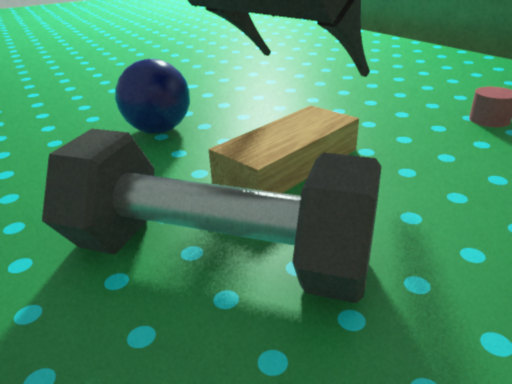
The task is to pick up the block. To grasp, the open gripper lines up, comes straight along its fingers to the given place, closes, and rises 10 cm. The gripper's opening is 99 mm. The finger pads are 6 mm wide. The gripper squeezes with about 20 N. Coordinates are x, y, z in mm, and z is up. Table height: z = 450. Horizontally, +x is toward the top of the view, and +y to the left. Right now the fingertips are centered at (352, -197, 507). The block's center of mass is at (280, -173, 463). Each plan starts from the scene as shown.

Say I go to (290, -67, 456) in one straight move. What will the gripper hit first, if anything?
The ball

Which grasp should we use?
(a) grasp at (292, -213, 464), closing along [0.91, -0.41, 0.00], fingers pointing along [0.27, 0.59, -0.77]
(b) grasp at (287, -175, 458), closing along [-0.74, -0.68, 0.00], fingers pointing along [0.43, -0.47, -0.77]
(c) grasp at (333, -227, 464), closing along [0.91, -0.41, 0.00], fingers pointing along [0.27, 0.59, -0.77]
(b)

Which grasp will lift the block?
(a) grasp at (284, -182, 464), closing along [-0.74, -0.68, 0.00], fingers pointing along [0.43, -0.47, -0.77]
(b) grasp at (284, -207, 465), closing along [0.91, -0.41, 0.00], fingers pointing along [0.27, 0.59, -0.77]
(a)

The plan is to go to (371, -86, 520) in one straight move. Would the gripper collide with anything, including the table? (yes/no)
no

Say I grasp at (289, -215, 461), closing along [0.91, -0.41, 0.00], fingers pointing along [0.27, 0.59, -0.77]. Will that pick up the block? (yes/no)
no

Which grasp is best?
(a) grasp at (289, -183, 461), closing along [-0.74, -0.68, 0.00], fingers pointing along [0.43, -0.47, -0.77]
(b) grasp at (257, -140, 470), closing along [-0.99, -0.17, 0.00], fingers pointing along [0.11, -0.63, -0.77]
(a)

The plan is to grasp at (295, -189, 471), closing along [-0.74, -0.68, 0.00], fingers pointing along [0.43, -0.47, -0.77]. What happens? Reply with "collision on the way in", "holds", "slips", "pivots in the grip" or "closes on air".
holds

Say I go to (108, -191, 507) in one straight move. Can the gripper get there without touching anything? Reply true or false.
true
